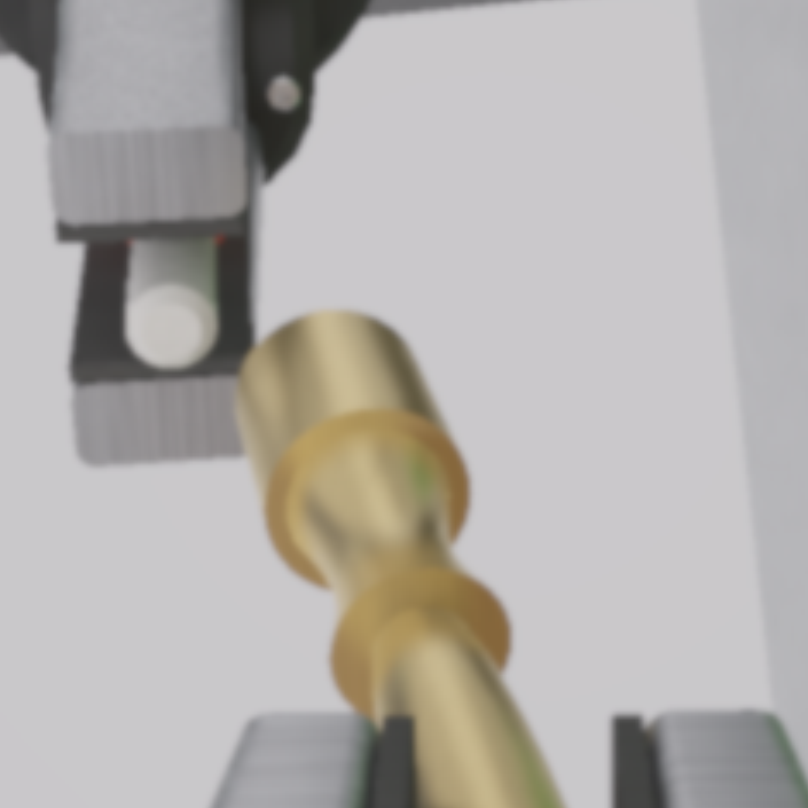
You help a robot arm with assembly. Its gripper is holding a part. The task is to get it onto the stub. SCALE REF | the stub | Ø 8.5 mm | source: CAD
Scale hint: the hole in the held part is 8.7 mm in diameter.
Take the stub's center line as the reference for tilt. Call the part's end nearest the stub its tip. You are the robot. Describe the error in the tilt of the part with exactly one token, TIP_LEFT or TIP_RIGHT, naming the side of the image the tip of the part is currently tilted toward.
TIP_LEFT

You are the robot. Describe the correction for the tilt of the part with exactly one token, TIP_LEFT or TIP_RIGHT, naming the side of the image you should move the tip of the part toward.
TIP_RIGHT

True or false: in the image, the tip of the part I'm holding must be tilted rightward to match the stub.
True

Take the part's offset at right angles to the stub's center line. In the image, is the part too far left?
No

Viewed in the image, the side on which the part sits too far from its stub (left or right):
Right

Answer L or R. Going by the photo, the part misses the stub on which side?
R

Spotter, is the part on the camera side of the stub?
No
